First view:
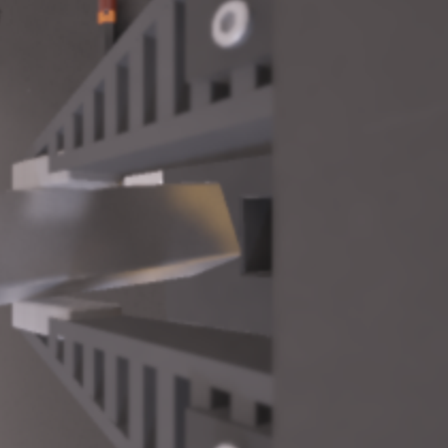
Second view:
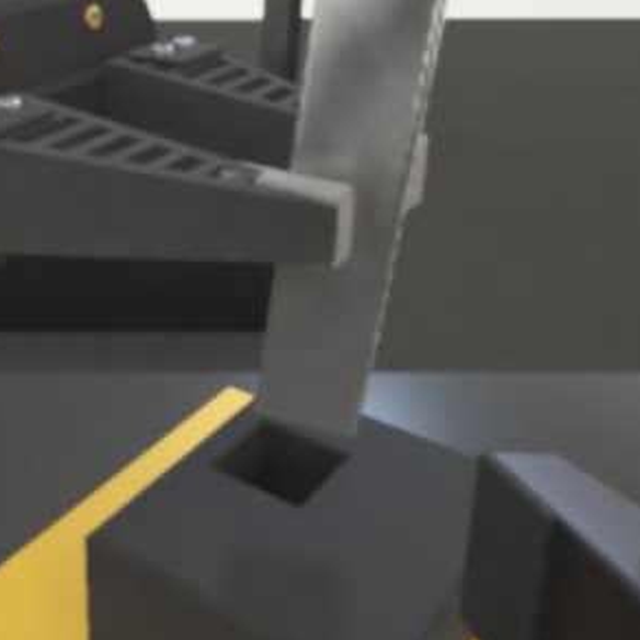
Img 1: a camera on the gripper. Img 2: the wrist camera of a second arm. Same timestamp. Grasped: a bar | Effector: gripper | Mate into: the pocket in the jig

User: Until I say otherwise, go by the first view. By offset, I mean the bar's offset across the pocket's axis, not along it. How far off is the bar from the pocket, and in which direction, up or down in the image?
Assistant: 1.9 mm up

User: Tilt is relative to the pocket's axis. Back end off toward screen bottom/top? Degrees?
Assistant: Toward screen bottom, 3°

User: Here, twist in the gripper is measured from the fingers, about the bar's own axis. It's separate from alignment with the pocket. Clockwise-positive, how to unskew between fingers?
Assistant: +18°

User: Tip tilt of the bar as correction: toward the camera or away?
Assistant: As correction, the tip should be tilted 2° away from the camera.

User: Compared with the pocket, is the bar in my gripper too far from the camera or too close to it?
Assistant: It's too far from the camera.

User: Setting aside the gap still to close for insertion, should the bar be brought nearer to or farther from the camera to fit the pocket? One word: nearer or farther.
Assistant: nearer

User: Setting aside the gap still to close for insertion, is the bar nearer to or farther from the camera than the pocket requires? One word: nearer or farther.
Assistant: farther

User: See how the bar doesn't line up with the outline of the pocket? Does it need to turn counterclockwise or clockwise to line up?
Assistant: clockwise

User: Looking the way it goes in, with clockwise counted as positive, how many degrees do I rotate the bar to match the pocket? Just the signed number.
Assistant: +18

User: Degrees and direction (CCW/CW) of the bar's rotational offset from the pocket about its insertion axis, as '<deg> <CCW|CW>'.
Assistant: 18 CCW
